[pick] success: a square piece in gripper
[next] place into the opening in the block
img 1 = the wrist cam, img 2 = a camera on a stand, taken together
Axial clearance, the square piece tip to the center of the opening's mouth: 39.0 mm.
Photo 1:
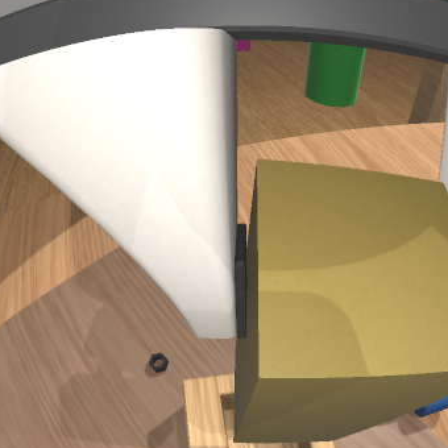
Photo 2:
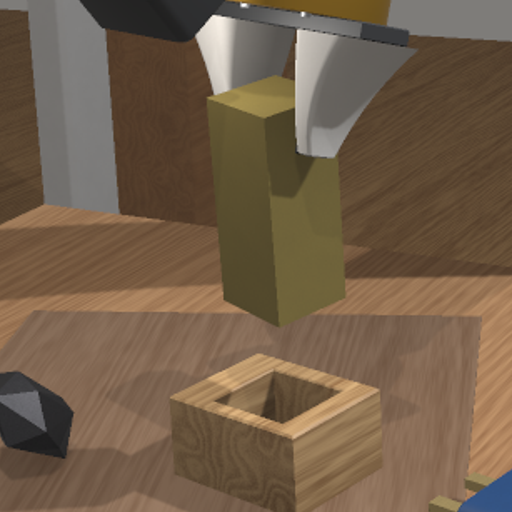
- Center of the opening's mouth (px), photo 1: [265, 426]
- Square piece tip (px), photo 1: [283, 395]
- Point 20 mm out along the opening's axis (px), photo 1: [268, 415]
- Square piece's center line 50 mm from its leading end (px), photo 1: [323, 340]
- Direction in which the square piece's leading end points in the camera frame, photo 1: [-0.08, 0.53, 0.84]
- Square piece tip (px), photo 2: [284, 299]
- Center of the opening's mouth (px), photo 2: [277, 395]
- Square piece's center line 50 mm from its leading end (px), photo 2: [275, 174]
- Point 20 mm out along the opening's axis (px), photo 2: [275, 345]
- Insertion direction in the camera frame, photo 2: [0.05, 0.97, 0.24]
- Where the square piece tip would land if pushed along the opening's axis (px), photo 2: [289, 396]
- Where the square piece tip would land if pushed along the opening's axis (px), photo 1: [274, 420]
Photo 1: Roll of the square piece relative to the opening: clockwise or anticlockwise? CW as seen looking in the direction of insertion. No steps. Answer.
Clockwise
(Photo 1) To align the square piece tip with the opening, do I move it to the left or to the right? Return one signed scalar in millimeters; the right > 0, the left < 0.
-3.9
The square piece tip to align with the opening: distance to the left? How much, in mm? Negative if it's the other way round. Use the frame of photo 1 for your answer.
3.9
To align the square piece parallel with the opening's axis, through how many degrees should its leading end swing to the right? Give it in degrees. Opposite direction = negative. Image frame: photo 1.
4
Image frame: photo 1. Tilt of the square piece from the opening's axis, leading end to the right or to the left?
Left
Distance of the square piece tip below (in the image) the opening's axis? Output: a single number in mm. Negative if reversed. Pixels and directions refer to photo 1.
-2.4
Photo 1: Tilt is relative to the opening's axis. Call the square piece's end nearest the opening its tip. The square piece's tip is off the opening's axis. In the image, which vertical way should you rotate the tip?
Down
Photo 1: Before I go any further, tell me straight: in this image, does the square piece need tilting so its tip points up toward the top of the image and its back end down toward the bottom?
No
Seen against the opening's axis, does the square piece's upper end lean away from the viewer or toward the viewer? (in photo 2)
Toward
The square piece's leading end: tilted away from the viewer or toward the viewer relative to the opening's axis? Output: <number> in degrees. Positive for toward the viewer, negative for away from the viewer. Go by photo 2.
-6
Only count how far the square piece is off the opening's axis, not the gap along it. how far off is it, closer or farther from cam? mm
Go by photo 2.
closer, 1.5 mm
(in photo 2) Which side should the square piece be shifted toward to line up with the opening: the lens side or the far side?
the far side
